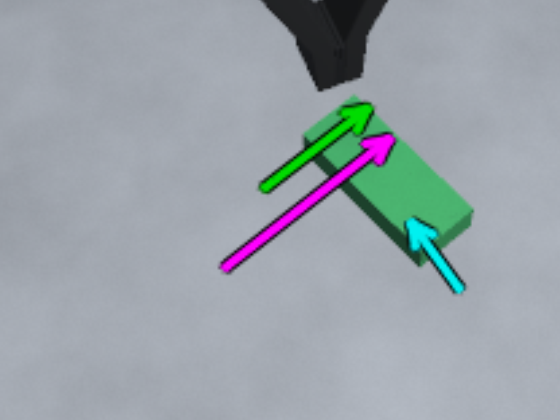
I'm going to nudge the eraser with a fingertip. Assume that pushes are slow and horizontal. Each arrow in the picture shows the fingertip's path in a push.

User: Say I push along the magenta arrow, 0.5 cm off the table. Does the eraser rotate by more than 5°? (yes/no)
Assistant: yes
